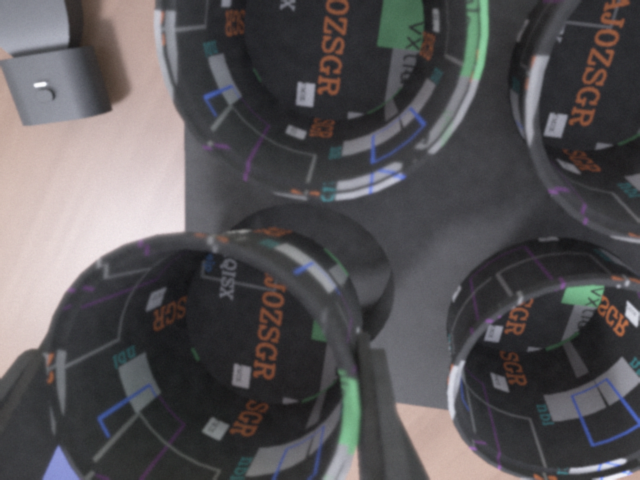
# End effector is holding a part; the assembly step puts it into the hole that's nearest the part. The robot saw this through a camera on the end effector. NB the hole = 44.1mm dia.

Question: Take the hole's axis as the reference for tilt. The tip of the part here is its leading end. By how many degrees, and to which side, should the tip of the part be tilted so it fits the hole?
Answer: 10.5° to the left
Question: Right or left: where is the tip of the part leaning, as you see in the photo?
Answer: right
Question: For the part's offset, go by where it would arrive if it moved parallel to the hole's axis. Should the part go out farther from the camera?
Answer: No
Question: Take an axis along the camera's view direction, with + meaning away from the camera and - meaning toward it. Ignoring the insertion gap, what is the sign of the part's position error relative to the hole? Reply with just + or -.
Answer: +
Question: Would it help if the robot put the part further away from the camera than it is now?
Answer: No
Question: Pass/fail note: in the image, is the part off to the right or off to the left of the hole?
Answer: Off to the left
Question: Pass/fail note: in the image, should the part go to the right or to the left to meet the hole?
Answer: To the right
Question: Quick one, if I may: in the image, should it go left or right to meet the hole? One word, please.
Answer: right
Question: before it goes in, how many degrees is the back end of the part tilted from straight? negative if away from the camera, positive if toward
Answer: +13.1°
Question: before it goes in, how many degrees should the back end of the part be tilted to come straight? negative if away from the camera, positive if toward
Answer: -13.1°
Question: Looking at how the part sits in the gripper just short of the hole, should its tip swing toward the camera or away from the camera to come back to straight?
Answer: Its tip should swing 13.1° toward the camera.
